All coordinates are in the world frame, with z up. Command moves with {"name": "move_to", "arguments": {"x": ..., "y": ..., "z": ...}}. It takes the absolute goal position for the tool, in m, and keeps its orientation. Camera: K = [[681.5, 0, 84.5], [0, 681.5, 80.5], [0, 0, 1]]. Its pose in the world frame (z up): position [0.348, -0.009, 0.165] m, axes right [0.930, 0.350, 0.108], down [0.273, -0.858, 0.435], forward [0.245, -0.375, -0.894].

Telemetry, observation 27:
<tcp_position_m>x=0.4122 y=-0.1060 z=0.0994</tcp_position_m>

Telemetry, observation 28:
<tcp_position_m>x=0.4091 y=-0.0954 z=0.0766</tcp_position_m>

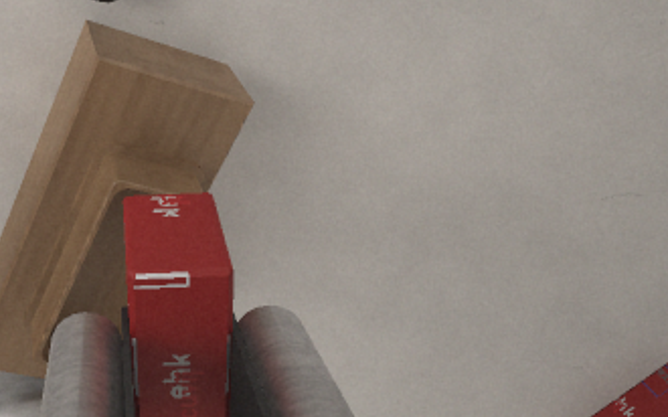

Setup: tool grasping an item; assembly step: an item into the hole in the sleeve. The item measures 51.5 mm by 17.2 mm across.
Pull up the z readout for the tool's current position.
0.0766
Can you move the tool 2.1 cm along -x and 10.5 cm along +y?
{"name": "move_to", "arguments": {"x": 0.3881, "y": 0.0096, "z": 0.0766}}
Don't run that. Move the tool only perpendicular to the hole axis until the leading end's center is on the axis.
{"name": "move_to", "arguments": {"x": 0.4083, "y": -0.1137, "z": 0.0766}}
